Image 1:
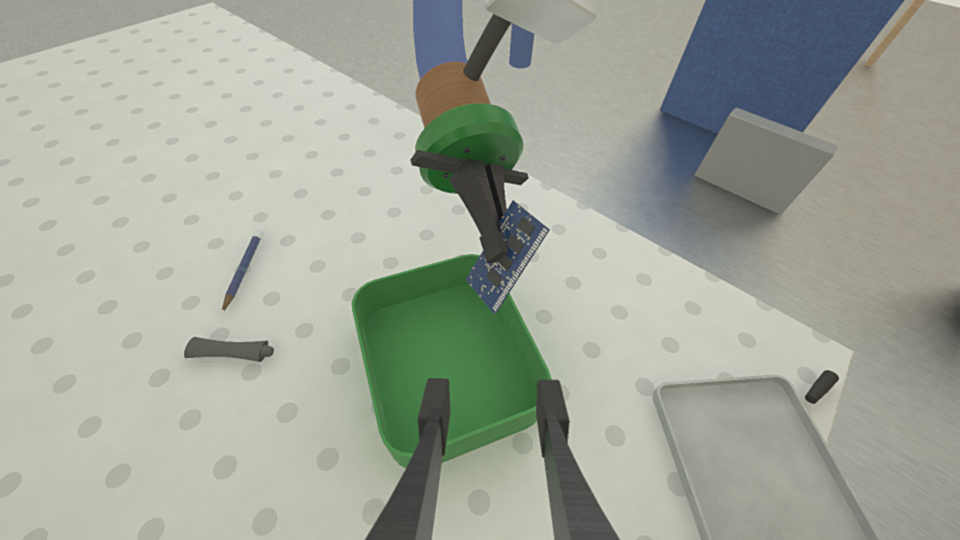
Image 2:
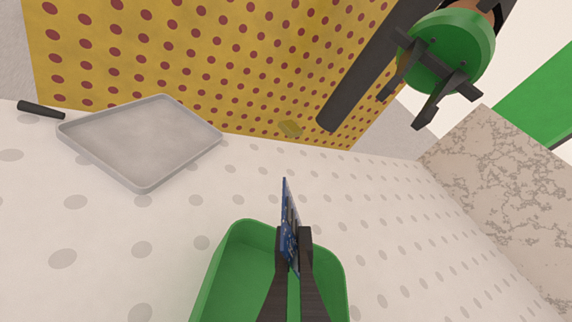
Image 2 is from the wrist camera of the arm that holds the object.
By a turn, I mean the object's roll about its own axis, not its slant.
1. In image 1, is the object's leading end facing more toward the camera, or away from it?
toward

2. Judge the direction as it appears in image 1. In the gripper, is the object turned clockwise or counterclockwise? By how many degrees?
9.8° clockwise
